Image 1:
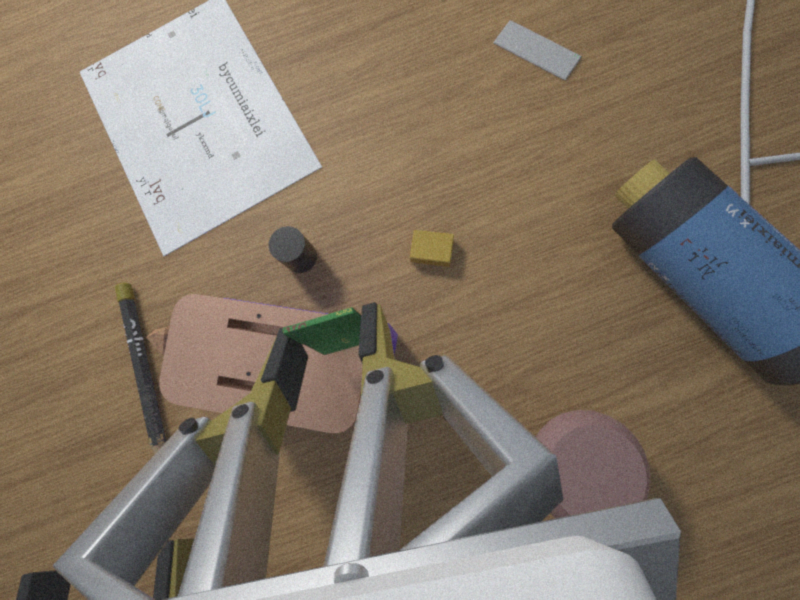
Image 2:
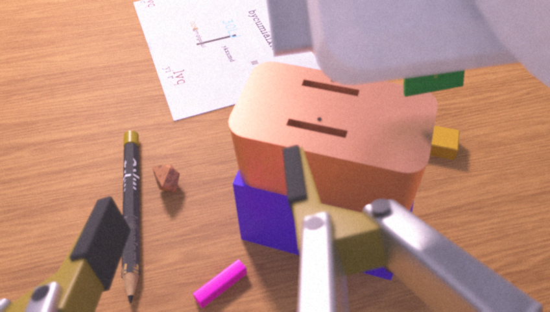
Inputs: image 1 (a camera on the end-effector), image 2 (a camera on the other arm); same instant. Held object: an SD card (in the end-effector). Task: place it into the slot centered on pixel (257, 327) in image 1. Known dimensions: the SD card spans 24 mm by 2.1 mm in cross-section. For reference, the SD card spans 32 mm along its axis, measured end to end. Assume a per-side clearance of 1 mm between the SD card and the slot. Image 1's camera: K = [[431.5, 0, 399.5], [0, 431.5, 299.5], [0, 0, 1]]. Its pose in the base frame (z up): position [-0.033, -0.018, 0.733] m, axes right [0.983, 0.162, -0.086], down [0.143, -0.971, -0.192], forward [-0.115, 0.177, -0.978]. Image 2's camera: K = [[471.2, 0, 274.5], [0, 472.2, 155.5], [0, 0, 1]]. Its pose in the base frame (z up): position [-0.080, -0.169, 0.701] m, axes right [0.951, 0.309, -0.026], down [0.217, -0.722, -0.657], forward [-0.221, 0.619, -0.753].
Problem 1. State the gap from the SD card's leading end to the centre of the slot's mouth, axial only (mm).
10
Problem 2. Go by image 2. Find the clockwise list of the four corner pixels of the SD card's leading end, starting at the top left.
[403, 94], [461, 84], [463, 86], [404, 97]
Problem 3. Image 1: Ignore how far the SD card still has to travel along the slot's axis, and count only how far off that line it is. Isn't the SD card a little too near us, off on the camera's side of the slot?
Yes
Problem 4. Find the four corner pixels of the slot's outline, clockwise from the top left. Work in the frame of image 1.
[228, 318], [287, 327], [286, 337], [226, 327]
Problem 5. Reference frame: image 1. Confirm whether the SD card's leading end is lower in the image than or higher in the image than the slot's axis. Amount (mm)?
6 mm lower
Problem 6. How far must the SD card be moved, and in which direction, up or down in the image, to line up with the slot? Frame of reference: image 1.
6 mm up
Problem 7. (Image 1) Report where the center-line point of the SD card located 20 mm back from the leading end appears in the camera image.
[332, 330]
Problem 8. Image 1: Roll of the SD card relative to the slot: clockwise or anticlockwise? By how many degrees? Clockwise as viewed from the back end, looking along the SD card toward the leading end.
23.5° anticlockwise
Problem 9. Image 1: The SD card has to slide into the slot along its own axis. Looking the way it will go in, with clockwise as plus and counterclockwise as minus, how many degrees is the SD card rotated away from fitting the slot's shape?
-23.5°
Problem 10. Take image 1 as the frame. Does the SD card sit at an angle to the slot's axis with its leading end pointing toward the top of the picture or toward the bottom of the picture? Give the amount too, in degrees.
14.3° down
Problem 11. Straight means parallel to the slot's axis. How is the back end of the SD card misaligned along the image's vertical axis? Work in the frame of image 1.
Tilted up
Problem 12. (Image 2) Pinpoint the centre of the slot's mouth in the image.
[330, 87]
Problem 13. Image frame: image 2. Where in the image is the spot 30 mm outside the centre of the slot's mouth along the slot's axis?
[333, 35]
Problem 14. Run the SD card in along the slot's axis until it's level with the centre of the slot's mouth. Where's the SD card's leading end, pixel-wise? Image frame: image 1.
[358, 344]
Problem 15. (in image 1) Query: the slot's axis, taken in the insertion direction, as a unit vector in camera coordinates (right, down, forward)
[0.10, 0.09, 0.99]
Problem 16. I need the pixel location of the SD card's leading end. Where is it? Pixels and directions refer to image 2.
[433, 90]
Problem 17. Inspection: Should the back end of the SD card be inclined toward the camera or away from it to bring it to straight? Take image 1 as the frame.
The back end should be inclined 9.5° toward the camera.
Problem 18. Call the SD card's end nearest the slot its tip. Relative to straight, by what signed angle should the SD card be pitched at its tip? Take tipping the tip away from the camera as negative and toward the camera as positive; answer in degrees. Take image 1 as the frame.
-9.5°
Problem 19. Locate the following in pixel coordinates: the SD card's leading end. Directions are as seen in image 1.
[353, 344]
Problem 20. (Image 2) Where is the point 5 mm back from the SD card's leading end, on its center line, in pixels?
[433, 80]
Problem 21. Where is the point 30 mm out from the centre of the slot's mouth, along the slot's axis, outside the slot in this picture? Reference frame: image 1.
[219, 325]
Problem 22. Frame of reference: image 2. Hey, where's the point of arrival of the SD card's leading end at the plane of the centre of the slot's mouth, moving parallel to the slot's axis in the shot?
[428, 106]
